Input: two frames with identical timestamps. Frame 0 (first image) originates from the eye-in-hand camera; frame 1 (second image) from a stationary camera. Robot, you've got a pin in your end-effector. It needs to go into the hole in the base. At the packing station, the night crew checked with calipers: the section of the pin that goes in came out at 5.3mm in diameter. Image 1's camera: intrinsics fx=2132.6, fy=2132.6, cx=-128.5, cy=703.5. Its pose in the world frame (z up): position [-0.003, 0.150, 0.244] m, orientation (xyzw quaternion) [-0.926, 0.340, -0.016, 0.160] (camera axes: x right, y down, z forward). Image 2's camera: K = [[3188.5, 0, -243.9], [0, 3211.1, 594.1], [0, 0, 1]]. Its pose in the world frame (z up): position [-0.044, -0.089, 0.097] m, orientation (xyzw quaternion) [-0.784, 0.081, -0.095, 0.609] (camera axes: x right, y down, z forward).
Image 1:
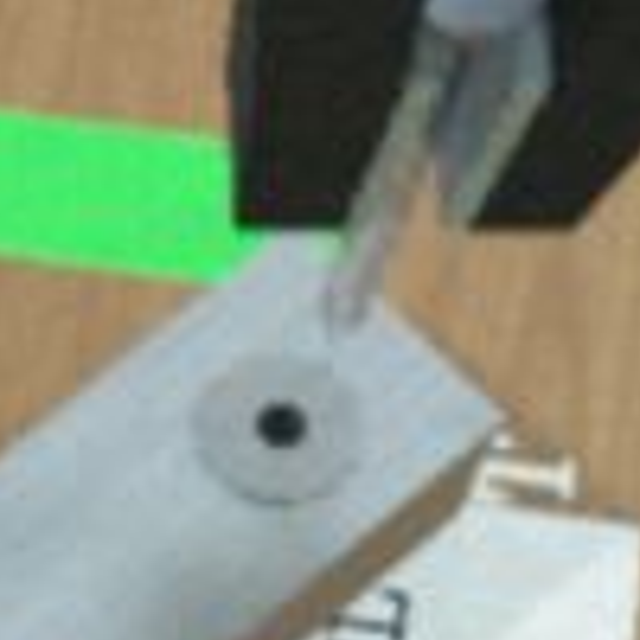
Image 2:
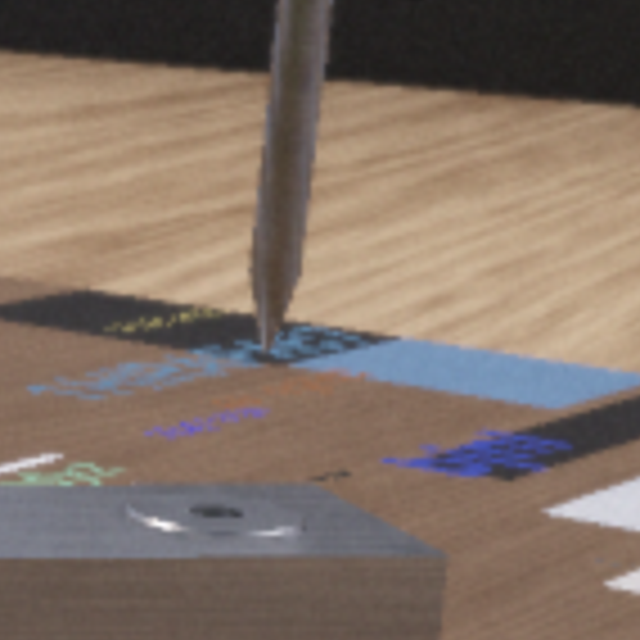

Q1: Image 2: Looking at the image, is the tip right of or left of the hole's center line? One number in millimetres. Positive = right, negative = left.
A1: 3.6
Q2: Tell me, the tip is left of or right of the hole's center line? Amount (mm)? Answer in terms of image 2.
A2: right, 3.6 mm
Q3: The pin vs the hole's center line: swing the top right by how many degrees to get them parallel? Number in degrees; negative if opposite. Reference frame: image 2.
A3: -1
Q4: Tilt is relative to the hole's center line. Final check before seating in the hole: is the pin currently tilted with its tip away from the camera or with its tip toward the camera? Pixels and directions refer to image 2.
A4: It is tilted with its tip 3° away from the camera.
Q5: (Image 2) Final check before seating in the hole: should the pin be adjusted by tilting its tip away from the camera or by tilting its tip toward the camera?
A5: It should be adjusted by tilting its tip 3° toward the camera.
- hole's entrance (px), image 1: (282, 425)
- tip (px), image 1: (330, 338)
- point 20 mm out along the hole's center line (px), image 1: (302, 339)
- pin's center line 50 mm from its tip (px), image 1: (432, 66)
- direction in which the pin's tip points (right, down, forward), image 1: [0.04, 0.27, 0.96]
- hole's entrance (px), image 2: (215, 512)
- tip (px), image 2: (265, 351)
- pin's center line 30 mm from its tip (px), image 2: (299, 54)
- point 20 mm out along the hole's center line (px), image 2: (232, 319)
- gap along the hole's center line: 16.9 mm
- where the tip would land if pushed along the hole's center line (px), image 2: (251, 513)
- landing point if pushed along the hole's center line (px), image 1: (311, 411)
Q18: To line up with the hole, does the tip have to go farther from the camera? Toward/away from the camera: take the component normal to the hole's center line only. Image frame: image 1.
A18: no
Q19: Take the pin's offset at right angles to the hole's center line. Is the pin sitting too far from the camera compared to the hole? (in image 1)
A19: Yes
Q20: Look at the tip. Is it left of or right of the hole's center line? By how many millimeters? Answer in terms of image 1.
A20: right, 2.7 mm
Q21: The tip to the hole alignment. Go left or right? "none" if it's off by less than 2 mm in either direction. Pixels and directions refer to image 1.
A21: left
